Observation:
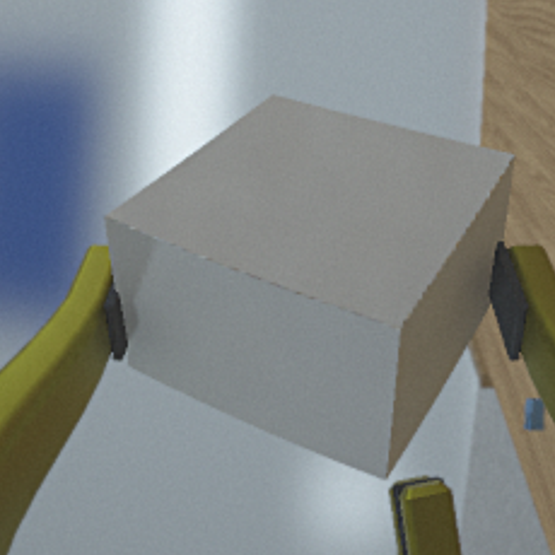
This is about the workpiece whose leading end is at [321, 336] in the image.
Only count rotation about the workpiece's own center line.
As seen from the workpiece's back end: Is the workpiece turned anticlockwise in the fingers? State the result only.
No
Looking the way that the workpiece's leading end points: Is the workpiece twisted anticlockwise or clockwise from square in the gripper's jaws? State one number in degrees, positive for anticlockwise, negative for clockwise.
-29
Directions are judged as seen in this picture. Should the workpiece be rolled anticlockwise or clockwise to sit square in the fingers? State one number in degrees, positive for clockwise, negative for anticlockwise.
-29
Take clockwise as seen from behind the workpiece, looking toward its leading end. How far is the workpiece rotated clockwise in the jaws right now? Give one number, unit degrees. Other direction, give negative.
29
